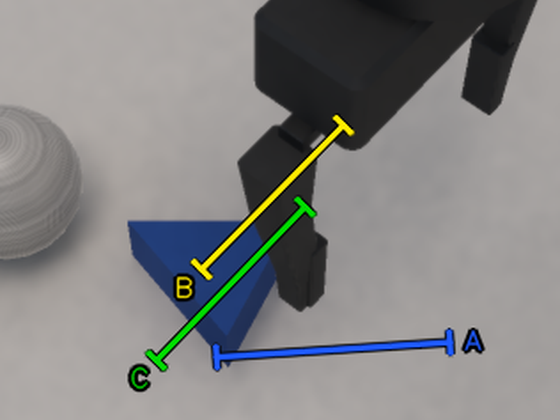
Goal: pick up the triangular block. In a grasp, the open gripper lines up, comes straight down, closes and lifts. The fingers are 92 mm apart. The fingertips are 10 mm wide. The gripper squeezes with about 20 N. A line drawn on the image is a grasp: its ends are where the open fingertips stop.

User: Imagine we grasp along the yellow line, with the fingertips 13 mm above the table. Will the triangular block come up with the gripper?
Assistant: No.
